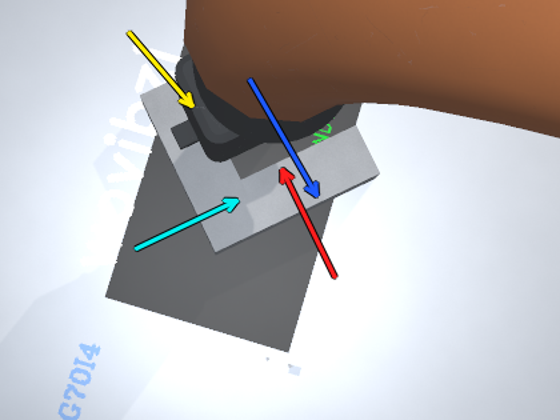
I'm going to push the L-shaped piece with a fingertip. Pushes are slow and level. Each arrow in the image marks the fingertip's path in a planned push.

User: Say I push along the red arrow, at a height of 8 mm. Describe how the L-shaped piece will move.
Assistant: It slides, and turns counterclockwise by about 10° (seen from above).
